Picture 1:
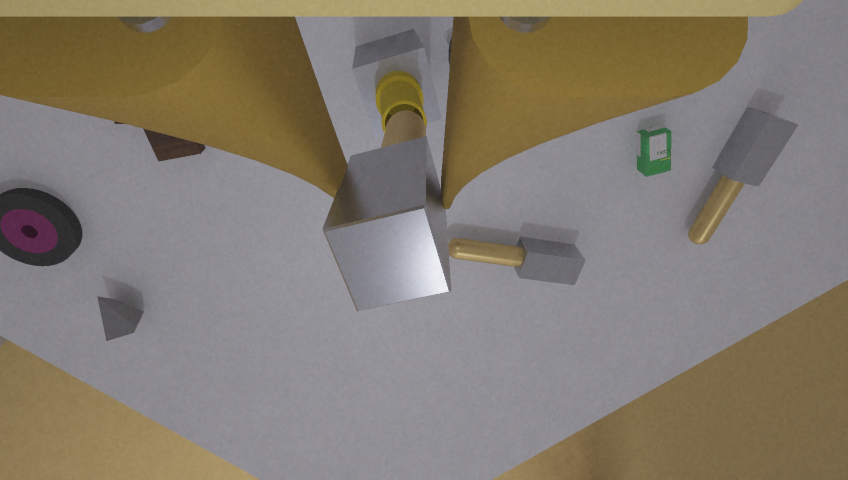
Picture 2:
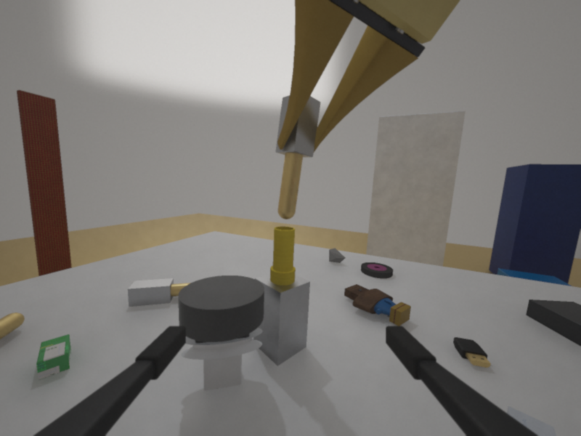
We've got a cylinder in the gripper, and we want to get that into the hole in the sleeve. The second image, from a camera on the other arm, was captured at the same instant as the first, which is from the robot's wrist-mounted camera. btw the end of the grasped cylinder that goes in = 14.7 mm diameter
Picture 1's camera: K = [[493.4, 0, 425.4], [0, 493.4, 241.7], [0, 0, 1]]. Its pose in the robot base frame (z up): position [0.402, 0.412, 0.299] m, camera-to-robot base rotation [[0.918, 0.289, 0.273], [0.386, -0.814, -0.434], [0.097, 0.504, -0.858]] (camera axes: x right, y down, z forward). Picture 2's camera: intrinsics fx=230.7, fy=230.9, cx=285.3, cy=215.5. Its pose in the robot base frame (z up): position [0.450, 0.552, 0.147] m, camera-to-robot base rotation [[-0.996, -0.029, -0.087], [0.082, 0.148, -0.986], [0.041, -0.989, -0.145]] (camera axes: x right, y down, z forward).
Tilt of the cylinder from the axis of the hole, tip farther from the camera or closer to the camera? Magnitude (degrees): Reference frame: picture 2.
closer, 2 degrees

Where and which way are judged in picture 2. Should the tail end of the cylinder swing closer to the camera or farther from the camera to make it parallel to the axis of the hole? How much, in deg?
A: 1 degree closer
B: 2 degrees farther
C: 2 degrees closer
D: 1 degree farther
C

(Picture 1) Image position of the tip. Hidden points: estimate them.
(406, 125)

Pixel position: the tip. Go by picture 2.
(285, 219)

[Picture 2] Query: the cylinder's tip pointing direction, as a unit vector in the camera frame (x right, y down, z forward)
[-0.13, 0.99, 0.10]

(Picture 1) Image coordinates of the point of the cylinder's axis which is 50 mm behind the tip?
(400, 177)

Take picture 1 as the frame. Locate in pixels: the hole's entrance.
(404, 123)

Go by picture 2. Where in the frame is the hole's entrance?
(284, 228)

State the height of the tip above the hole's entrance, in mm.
8.0 mm

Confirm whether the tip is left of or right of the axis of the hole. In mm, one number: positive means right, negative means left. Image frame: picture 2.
0.4

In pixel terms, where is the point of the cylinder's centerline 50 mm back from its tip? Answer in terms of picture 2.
(293, 158)

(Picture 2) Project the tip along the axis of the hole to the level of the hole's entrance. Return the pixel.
(285, 228)

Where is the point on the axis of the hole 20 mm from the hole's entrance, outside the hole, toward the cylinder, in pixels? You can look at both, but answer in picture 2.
(285, 204)

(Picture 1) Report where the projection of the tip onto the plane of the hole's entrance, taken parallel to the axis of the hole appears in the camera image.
(405, 119)

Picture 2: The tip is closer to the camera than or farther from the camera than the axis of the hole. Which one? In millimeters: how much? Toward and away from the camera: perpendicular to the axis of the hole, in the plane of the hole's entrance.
closer, 1.7 mm

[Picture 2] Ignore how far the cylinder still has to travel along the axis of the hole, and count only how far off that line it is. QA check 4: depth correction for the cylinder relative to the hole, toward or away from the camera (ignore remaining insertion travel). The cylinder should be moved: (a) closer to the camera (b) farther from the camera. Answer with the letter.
b

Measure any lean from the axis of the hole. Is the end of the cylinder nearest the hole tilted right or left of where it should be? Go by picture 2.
left

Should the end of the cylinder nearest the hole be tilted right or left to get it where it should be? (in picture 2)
right
